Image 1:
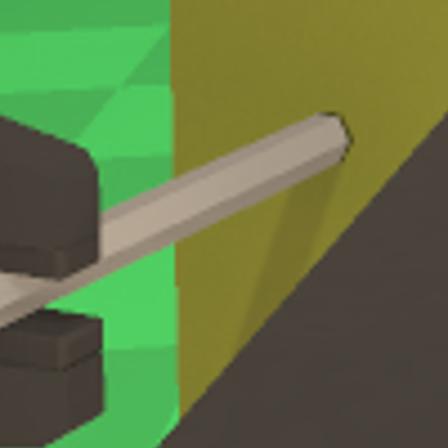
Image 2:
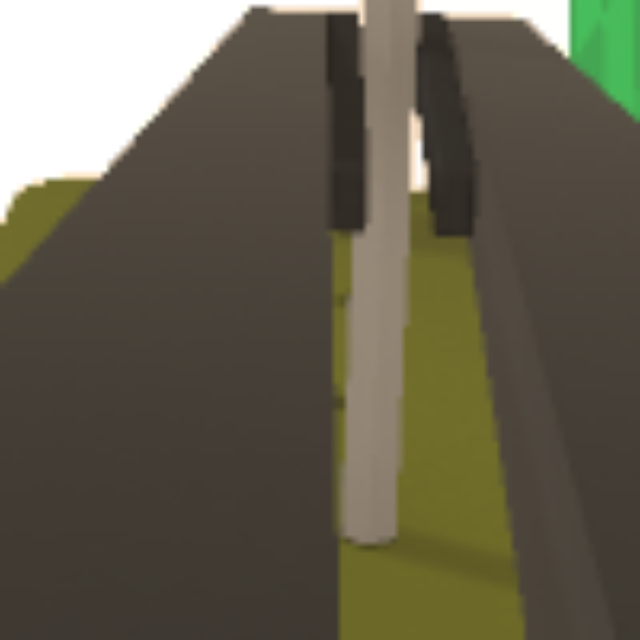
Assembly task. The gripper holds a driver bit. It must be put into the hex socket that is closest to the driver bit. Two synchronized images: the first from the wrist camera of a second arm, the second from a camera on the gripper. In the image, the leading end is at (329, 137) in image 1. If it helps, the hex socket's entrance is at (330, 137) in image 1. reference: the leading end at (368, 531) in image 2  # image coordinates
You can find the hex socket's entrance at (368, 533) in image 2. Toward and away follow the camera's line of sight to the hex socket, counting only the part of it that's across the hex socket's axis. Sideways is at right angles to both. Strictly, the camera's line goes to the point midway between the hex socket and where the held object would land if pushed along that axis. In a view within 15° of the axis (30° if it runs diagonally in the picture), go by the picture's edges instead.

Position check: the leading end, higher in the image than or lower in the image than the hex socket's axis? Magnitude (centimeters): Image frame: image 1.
0.00 cm
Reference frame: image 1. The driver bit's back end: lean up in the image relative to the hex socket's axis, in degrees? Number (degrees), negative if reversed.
0
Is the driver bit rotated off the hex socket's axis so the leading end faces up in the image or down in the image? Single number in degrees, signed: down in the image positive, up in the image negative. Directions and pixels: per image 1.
0
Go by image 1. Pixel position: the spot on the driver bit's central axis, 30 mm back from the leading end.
(69, 259)
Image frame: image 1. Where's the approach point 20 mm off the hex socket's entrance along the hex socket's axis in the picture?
(166, 215)
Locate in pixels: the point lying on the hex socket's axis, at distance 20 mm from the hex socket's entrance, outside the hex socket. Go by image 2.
(379, 279)
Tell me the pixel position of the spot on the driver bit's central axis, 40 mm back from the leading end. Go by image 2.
(390, 8)
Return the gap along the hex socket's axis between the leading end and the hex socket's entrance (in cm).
0.02 cm
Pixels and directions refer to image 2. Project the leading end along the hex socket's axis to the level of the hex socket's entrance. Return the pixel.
(368, 533)
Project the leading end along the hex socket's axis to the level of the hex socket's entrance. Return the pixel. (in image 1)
(330, 137)
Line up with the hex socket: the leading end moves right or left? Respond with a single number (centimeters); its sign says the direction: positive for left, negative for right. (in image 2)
0.00
